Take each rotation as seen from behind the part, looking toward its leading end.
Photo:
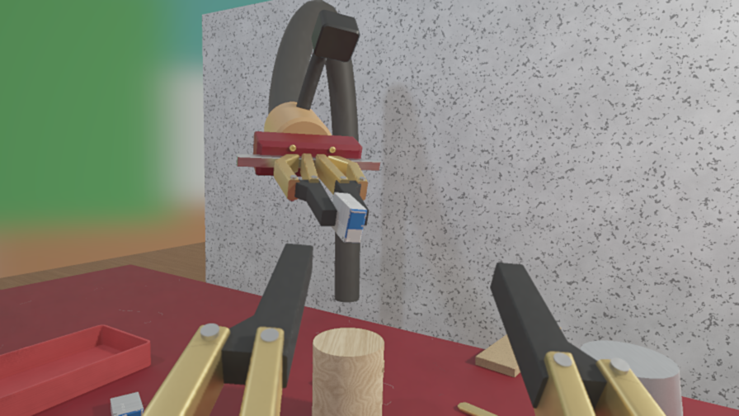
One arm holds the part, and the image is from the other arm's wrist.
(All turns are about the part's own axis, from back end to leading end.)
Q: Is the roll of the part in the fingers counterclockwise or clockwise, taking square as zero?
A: counterclockwise
